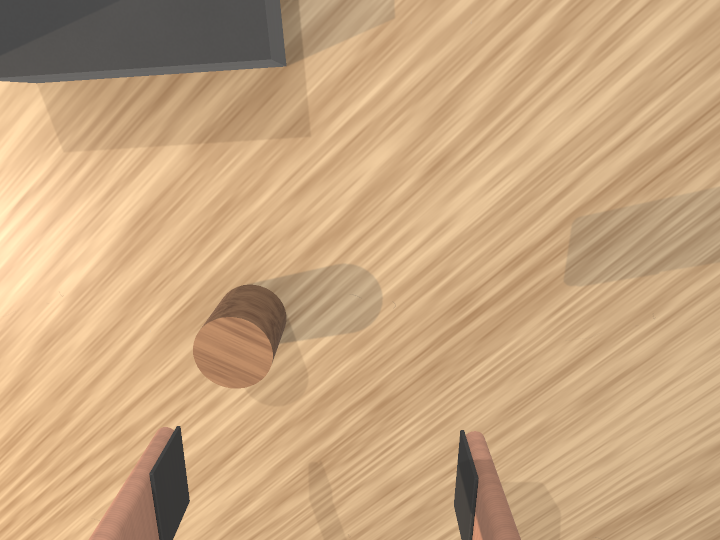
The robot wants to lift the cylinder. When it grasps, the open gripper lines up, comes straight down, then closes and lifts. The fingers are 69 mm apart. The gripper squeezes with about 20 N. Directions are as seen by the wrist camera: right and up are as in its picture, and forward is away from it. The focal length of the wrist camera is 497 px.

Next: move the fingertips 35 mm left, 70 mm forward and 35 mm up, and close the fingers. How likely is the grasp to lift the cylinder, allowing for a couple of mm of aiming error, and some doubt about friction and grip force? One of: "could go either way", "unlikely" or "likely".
likely
